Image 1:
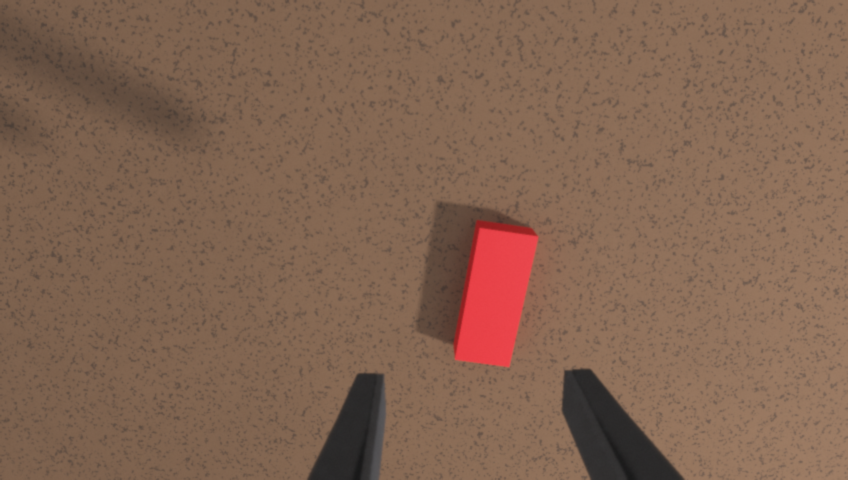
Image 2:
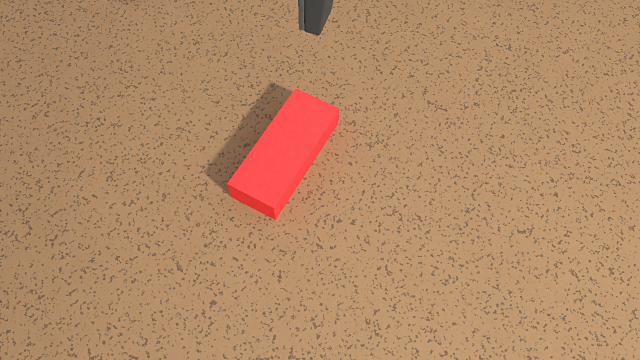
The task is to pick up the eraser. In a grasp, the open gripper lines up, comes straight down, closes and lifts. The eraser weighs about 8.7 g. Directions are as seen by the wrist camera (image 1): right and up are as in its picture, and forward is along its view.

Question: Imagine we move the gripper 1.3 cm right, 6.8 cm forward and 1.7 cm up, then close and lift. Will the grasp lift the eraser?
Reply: Yes

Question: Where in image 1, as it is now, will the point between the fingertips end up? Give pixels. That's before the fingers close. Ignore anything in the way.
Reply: (491, 289)
